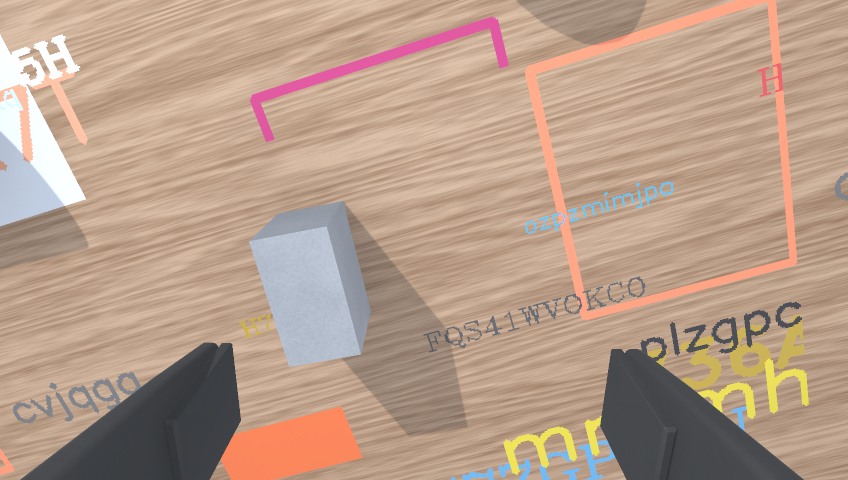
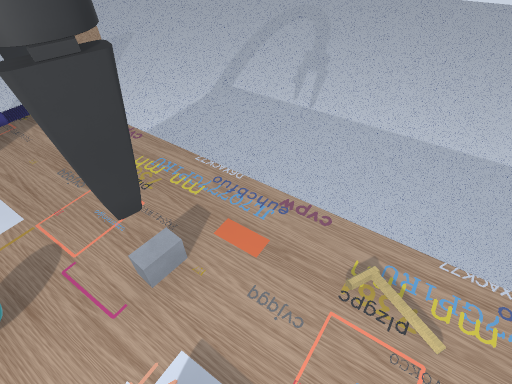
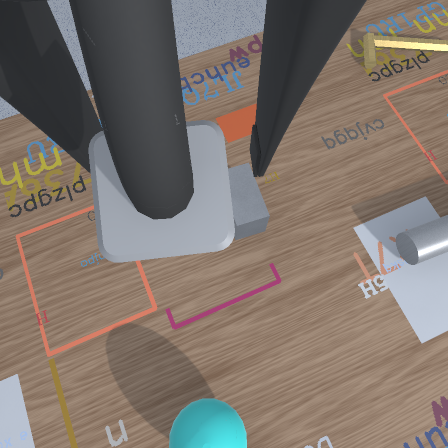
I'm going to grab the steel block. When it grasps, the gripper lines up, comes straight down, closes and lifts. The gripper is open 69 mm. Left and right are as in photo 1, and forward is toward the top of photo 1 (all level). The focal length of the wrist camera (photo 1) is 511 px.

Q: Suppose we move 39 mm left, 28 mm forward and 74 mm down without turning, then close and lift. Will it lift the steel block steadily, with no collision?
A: No.

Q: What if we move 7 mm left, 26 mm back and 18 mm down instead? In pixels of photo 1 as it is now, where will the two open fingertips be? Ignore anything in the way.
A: (247, 431) and (536, 435)

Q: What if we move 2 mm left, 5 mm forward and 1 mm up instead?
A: (222, 363) and (597, 369)
